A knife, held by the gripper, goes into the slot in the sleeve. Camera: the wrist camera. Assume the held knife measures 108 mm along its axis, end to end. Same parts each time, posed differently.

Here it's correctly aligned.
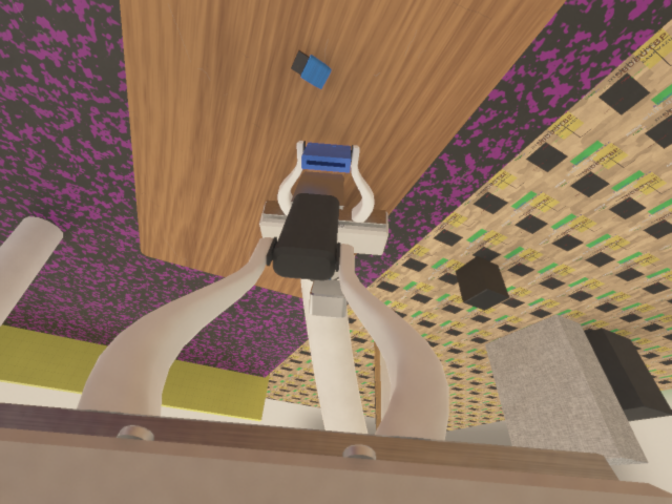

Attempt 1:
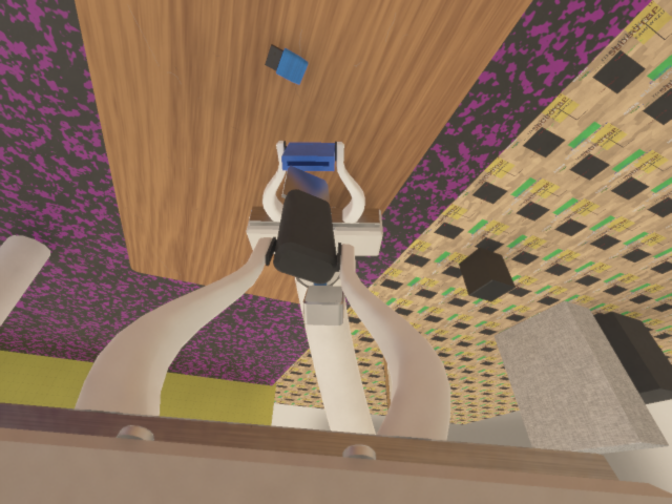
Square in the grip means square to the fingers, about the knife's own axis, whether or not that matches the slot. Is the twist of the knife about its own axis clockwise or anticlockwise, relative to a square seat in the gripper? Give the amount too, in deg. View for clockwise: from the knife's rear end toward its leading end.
clockwise, 21 degrees
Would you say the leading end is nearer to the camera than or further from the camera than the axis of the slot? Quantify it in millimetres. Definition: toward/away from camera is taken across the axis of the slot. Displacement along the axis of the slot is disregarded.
further, 4 mm
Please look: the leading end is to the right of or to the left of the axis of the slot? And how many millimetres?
right, 2 mm
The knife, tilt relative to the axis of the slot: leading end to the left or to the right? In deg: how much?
left, 4 degrees
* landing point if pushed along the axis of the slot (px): [308, 170]
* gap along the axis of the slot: 6 mm

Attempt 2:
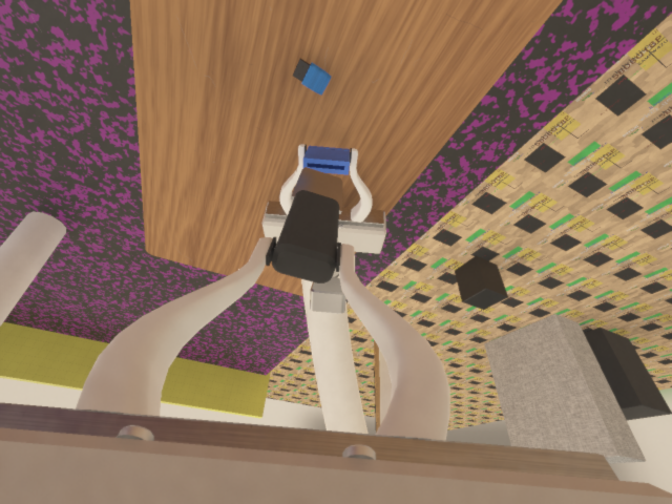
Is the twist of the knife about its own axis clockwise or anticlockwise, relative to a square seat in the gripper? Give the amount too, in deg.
clockwise, 13 degrees
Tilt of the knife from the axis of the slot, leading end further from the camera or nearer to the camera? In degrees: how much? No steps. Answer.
0 degrees
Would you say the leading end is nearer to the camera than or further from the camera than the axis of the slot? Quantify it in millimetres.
nearer, 5 mm
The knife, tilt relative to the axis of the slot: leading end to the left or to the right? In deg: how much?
0 degrees
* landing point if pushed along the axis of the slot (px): [326, 159]
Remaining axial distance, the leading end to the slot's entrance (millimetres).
Can't tell exactly at this size: probably 25 to 51 mm. A closer look would settle it.

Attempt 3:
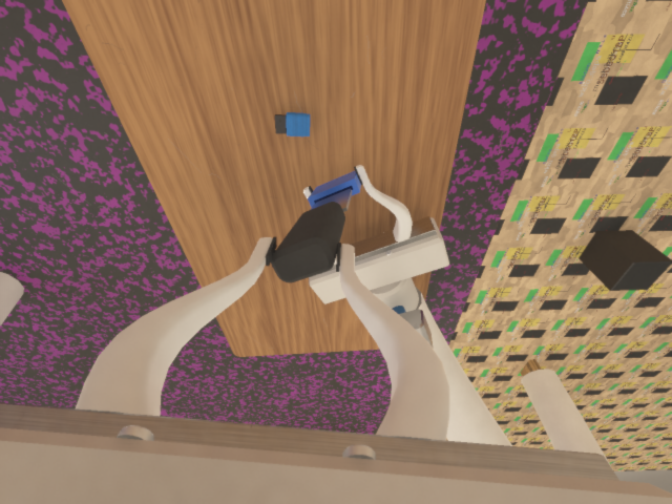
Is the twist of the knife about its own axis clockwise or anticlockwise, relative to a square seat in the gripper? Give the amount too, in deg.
anticlockwise, 28 degrees
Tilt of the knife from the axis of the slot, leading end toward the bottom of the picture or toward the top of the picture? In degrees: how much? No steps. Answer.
0 degrees
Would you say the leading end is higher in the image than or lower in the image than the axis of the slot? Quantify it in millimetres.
0 mm
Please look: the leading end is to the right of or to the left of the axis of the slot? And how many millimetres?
0 mm
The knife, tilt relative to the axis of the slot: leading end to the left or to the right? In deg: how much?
0 degrees
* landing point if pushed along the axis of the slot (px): [333, 195]
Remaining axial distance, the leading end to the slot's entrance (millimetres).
Can't tell exactly from nearly end-on: probably 0 to 16 mm. A look from the side would settle it.

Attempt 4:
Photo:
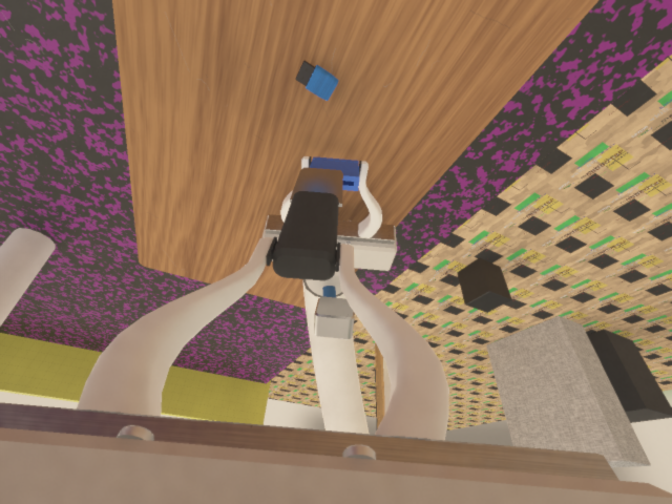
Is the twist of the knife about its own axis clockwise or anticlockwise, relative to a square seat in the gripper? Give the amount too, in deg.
0 degrees
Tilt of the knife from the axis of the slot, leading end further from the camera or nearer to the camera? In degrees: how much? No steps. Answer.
nearer, 1 degree
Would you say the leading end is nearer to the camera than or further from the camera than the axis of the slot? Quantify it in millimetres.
nearer, 8 mm
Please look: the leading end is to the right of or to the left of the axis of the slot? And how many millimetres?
left, 8 mm
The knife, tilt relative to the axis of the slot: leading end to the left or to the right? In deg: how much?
left, 1 degree
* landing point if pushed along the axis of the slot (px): [322, 168]
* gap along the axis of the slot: 2 mm
